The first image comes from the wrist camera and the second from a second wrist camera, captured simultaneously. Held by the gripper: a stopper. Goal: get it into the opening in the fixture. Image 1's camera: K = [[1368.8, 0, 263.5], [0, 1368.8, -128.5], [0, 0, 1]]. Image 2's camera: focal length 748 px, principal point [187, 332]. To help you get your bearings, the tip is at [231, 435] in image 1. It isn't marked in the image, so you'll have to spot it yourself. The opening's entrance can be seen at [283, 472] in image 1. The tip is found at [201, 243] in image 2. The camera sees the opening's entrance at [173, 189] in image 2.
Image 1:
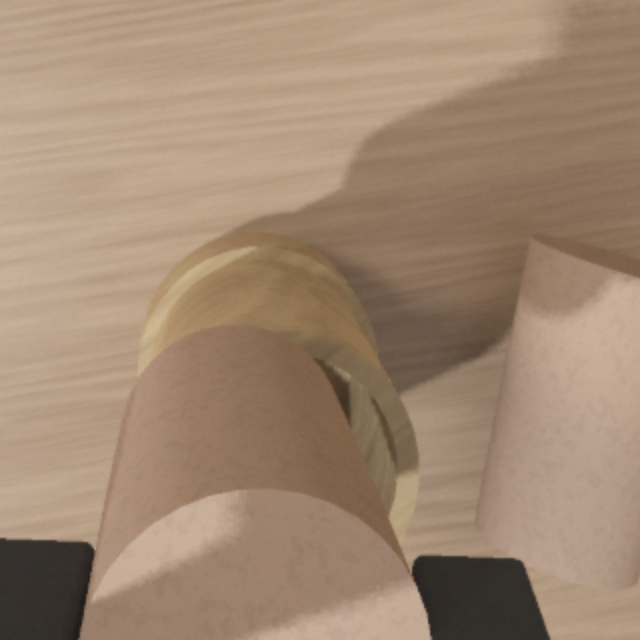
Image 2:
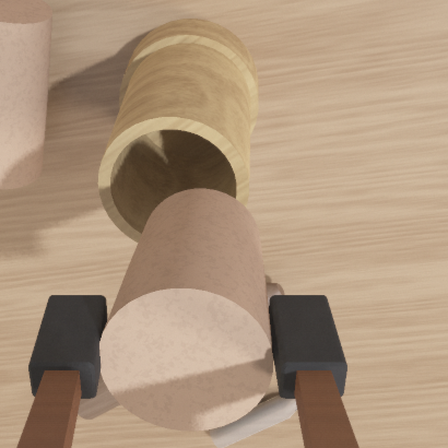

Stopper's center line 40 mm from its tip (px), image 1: [251, 627]
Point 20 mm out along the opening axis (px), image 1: [298, 535]
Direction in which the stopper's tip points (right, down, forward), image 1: [-0.07, -0.01, 1.00]
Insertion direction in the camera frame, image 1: [-0.07, 0.09, 0.99]
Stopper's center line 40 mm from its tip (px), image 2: [187, 344]
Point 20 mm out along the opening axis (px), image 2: [164, 236]
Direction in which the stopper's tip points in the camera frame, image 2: [0.08, -0.55, 0.83]
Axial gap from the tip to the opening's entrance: 10.3 mm
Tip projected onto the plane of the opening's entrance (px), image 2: [204, 219]
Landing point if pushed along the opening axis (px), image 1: [228, 408]
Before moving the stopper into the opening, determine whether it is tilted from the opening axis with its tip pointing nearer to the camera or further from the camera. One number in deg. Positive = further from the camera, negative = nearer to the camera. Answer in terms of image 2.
6
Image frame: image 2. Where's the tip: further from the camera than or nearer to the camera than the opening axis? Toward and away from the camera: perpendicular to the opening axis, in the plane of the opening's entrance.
Further
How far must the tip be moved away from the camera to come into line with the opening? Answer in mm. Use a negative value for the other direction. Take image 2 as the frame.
-6.6
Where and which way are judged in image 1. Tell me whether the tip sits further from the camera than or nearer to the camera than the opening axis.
Nearer
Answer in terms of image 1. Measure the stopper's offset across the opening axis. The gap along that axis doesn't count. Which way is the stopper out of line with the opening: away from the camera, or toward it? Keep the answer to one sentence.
It is out of line toward the camera.
